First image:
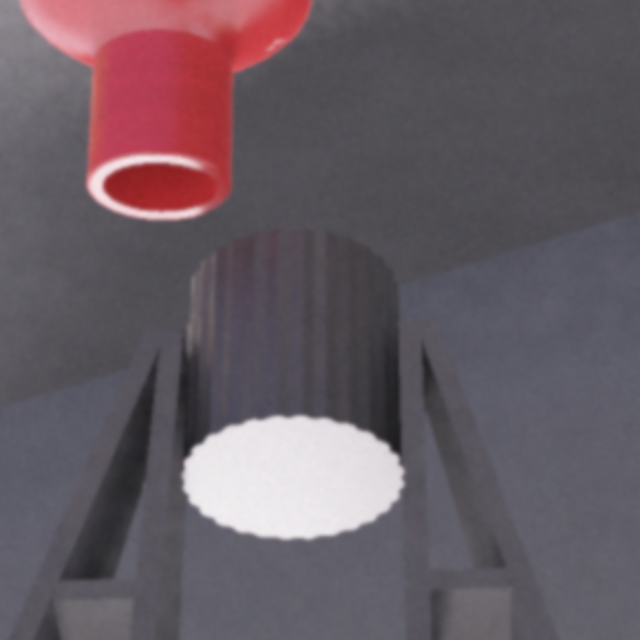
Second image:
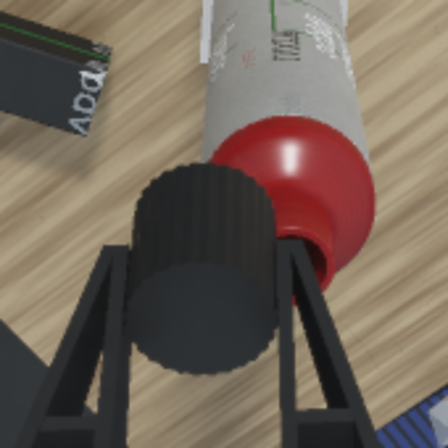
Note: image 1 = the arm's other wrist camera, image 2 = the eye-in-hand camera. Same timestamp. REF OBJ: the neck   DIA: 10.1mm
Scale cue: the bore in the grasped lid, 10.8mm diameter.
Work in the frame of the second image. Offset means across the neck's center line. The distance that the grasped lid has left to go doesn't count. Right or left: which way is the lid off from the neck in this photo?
It's off to the left.
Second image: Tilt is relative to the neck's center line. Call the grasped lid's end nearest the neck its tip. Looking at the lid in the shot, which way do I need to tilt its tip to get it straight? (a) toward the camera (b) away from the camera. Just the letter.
b
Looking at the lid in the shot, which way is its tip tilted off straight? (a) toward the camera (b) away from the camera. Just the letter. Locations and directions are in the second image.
a
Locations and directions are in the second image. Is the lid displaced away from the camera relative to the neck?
No
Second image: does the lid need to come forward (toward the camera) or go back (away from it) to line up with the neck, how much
back, 8 mm
